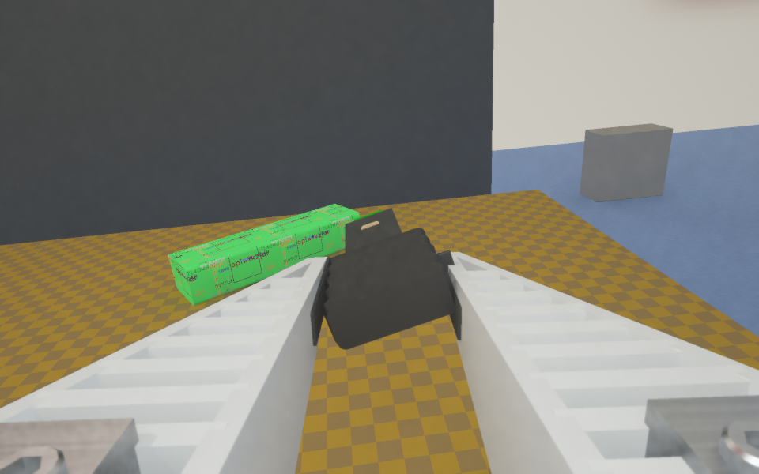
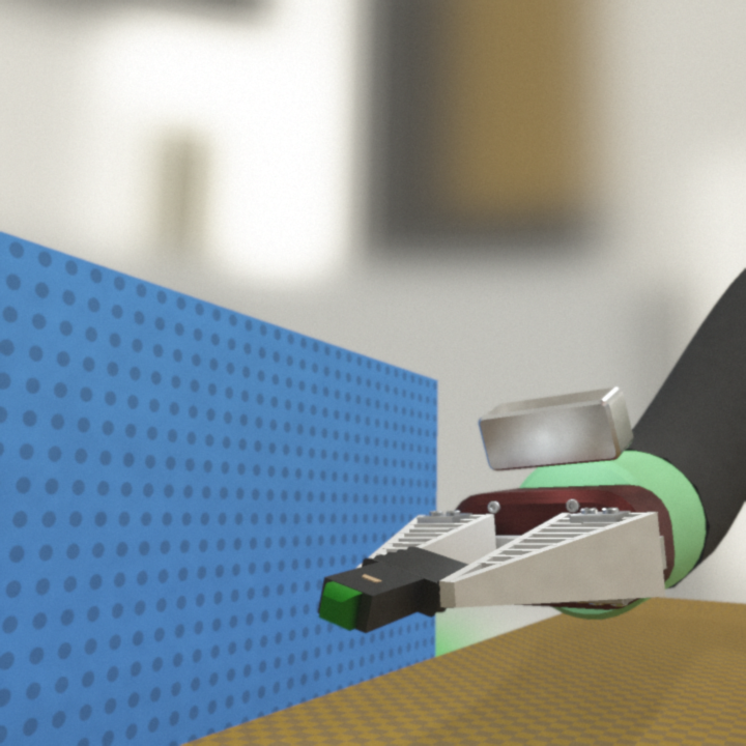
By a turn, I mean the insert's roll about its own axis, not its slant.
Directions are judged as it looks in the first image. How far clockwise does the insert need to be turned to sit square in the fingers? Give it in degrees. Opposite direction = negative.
17

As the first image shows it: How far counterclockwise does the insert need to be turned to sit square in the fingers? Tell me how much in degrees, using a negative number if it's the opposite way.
-17

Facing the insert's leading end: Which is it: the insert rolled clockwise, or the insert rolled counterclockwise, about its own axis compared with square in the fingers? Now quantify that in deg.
17° clockwise
